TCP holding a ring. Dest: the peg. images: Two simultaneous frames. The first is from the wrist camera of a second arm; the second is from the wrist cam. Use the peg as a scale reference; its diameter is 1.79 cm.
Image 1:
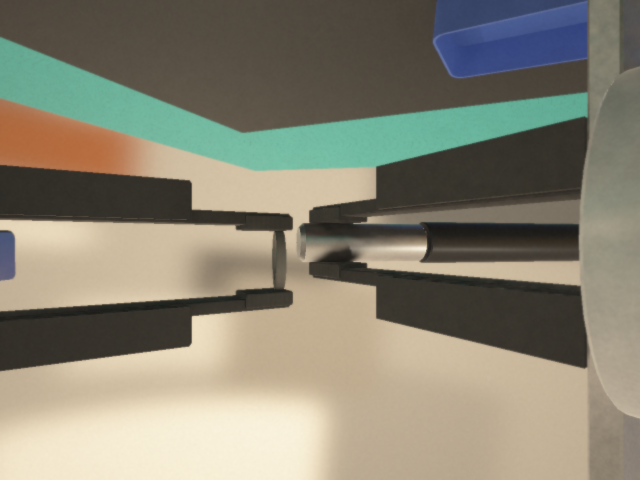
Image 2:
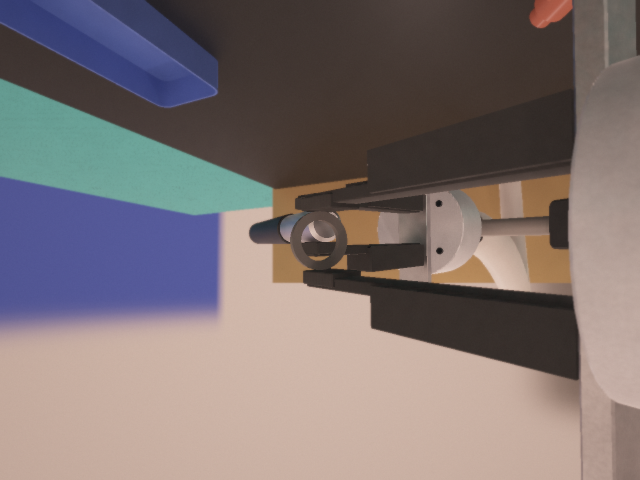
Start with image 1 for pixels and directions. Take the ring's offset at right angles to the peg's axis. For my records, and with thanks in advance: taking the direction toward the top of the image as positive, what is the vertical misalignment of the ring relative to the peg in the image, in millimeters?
-8.0 mm
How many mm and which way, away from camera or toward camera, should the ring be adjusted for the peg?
7.5 mm toward the camera.
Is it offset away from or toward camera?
Away
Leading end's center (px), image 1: (283, 259)
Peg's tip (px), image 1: (298, 242)
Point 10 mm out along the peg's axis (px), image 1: (276, 242)
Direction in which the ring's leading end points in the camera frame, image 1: [0.98, 0.00, 0.20]
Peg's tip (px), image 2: (326, 224)
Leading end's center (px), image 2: (317, 240)
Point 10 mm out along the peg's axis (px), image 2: (334, 223)
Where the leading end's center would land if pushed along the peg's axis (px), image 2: (313, 240)
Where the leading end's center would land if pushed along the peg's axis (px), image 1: (296, 259)
